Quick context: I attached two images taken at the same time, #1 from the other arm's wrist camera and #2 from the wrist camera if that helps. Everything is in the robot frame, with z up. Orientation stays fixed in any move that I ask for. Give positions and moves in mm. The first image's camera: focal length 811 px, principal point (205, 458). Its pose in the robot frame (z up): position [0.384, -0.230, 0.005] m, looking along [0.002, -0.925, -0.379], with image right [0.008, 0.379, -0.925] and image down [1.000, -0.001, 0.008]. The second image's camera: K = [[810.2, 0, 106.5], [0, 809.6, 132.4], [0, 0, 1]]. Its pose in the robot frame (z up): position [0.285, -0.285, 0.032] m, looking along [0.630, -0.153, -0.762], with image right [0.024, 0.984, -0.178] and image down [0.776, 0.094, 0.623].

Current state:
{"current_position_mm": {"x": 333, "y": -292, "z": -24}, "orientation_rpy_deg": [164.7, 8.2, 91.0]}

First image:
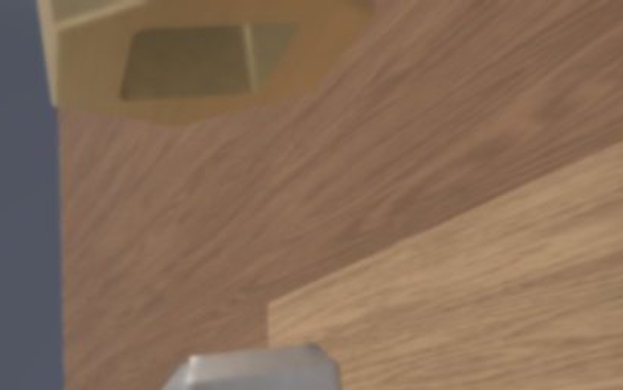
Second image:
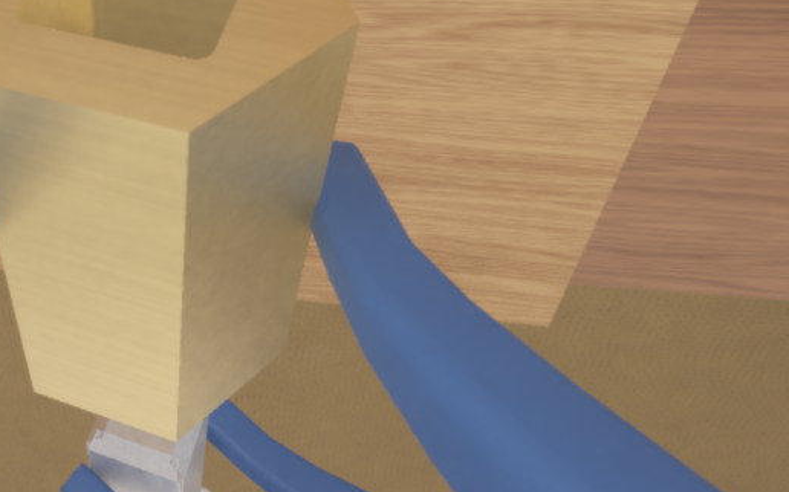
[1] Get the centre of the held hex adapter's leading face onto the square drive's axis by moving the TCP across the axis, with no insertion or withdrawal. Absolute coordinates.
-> {"x": 333, "y": -292, "z": -24}
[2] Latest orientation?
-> [164.7, 8.2, 91.0]
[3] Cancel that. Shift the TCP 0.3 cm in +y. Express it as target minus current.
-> {"x": 0, "y": 3, "z": 0}
